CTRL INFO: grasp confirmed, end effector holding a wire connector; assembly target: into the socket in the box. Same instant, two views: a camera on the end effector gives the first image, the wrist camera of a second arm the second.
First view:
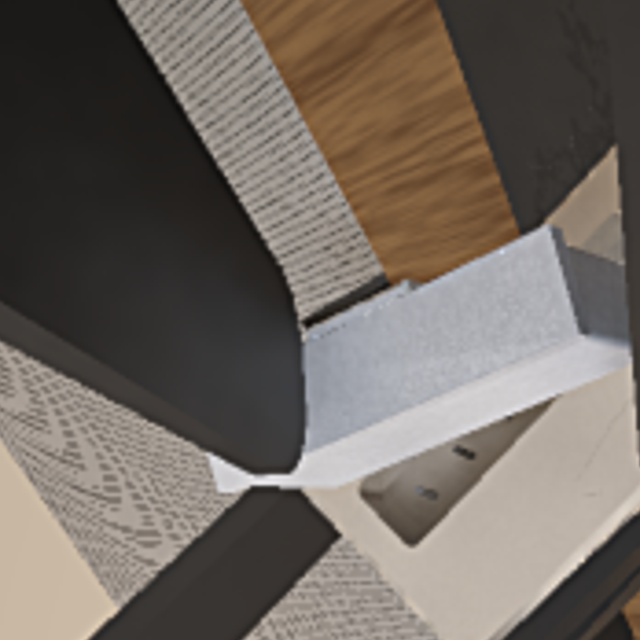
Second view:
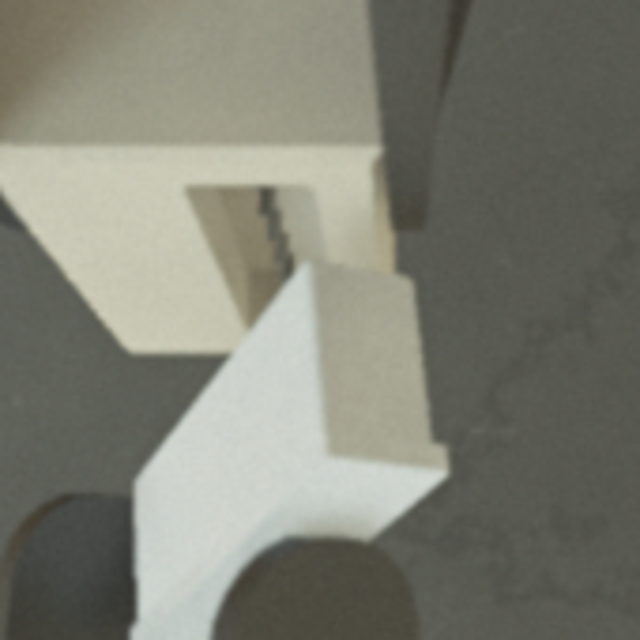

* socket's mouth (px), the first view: (511, 383)
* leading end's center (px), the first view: (472, 383)
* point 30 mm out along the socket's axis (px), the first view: (401, 309)
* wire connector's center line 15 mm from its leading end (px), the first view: (375, 369)
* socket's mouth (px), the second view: (274, 270)
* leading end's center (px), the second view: (257, 392)
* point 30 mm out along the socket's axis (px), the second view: (271, 632)
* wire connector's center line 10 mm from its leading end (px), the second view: (265, 505)
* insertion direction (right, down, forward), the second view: [0.00, -1.00, 0.10]
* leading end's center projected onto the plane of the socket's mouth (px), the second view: (258, 263)
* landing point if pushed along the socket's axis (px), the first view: (506, 404)

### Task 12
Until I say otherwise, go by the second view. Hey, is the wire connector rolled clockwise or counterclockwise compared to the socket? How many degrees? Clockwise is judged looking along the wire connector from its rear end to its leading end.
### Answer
clockwise, 28.6°

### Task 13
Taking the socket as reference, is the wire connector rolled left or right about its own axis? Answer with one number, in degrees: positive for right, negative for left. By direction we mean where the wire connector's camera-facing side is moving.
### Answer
28.6

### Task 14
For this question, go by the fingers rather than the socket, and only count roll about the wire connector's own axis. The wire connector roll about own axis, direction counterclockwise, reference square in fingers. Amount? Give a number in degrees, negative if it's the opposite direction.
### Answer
16.2

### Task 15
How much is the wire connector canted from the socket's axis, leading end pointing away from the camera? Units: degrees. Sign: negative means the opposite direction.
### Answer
15.5

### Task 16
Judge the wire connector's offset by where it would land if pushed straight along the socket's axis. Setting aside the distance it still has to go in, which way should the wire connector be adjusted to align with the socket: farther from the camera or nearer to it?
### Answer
Farther

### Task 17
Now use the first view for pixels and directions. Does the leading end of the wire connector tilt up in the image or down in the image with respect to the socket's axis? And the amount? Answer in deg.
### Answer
up, 6.1°

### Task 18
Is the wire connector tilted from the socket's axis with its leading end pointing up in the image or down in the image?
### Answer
up
